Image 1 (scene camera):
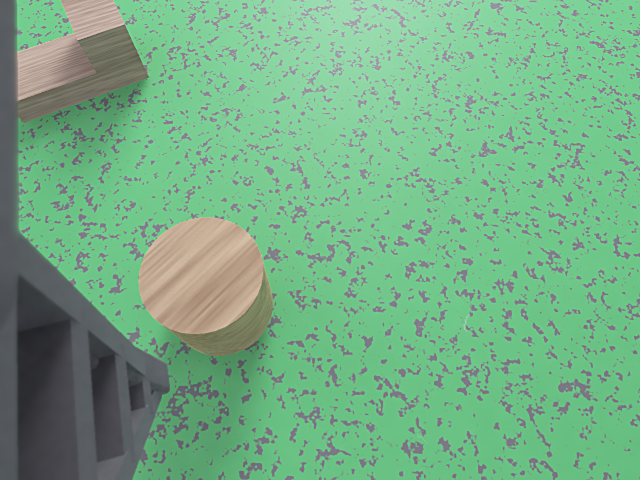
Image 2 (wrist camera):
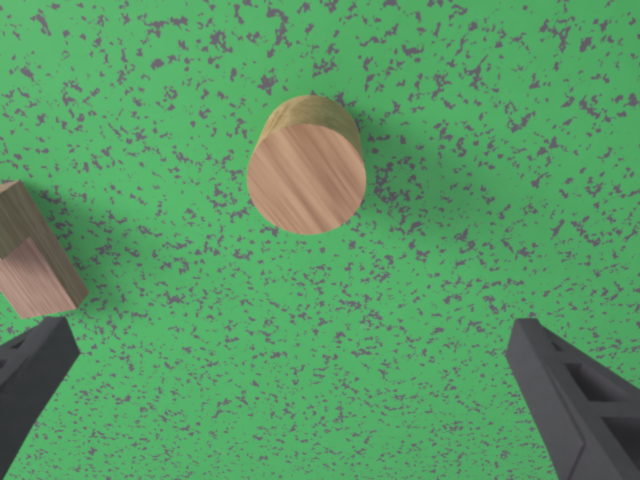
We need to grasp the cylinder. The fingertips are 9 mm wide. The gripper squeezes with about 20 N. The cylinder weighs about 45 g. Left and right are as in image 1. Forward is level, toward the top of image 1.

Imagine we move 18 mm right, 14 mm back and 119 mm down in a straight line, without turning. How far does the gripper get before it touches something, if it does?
All the way
